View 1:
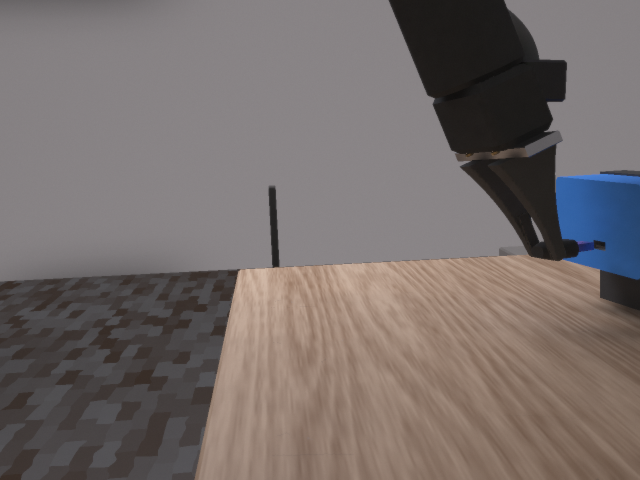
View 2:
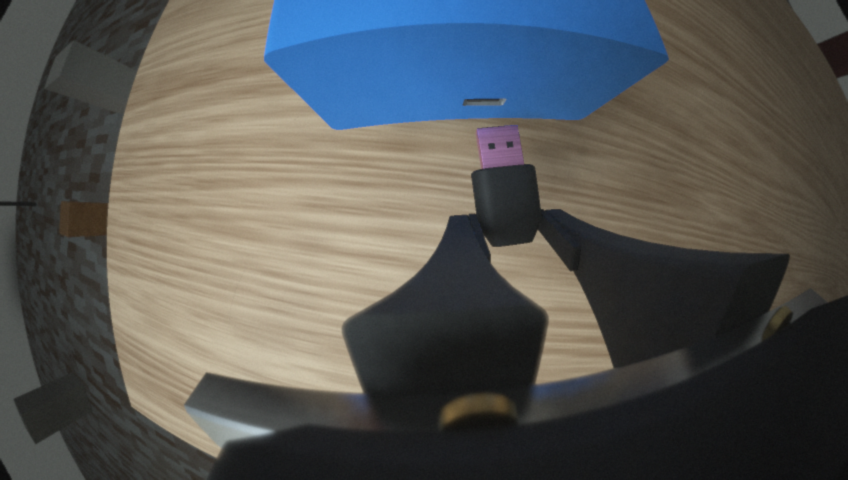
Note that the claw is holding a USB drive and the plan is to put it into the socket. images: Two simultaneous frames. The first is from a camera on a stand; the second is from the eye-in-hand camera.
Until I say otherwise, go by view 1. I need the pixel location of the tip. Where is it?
(588, 245)
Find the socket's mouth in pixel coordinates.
(599, 245)
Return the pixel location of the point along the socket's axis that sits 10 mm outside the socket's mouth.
(584, 246)
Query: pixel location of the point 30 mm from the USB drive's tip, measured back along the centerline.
(542, 251)
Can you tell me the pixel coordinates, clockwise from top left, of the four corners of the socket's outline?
(593, 239), (605, 242), (605, 251), (593, 248)
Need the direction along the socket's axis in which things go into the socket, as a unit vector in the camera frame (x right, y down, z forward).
[0.97, -0.07, 0.25]
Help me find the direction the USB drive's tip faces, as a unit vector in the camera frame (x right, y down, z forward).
[0.95, -0.11, 0.30]
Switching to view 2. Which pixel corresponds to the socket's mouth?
(484, 102)
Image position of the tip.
(496, 128)
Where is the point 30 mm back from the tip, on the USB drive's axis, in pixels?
(511, 231)
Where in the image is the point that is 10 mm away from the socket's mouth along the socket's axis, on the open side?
(488, 133)
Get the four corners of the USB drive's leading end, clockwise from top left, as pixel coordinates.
(476, 127), (517, 124), (514, 128), (475, 132)
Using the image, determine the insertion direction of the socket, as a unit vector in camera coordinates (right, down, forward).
[-0.07, -1.00, -0.05]
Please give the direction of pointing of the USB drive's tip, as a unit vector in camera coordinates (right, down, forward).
[-0.13, -0.99, -0.08]
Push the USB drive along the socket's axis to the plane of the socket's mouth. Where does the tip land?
(492, 100)
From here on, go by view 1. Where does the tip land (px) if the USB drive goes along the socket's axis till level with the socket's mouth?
(601, 244)
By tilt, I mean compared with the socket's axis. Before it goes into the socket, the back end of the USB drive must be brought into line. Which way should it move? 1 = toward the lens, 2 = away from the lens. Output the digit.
2
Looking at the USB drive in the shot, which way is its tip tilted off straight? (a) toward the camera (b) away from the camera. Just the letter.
b
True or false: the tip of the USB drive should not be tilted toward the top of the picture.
True
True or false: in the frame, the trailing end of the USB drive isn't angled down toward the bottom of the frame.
False
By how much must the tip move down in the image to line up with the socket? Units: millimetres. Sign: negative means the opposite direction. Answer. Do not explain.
0.5
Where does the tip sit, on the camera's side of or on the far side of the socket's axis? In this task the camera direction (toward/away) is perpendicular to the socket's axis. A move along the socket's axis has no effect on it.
Camera's side
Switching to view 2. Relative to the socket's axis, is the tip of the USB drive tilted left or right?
Left
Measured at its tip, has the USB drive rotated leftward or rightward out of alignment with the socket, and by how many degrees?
Leftward, 3°
